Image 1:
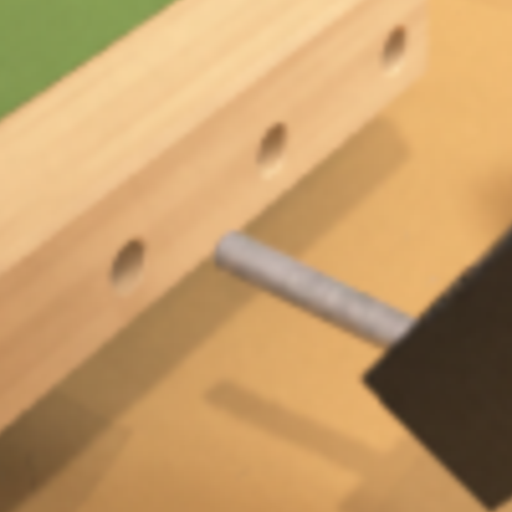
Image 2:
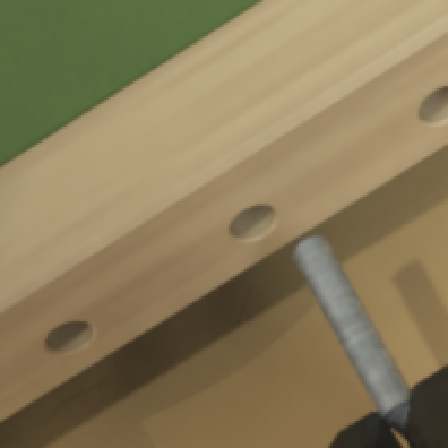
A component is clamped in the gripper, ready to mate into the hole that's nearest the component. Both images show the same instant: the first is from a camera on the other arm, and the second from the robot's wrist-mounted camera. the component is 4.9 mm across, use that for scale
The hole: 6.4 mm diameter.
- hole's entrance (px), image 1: (129, 266)
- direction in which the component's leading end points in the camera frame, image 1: [-0.80, -0.34, 0.49]
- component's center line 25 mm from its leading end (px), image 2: (395, 403)
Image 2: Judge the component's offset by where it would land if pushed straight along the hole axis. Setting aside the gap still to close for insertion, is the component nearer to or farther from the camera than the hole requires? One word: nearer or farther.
nearer
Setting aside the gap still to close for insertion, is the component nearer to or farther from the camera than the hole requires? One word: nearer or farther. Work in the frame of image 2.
nearer
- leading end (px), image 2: (308, 245)
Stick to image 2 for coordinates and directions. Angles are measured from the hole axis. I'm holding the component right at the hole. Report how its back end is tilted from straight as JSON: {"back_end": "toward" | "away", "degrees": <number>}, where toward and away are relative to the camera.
{"back_end": "away", "degrees": 6}
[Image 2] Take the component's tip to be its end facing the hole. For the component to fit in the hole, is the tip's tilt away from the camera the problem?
No
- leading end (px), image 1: (223, 248)
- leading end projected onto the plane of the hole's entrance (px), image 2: (279, 190)
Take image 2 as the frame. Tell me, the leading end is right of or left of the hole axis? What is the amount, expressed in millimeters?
right, 5.0 mm
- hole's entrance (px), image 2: (253, 223)
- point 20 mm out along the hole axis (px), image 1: (267, 323)
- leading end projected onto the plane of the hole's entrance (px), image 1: (156, 222)
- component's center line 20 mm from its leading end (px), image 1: (367, 319)
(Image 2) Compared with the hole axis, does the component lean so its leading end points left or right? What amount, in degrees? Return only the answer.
left, 1°
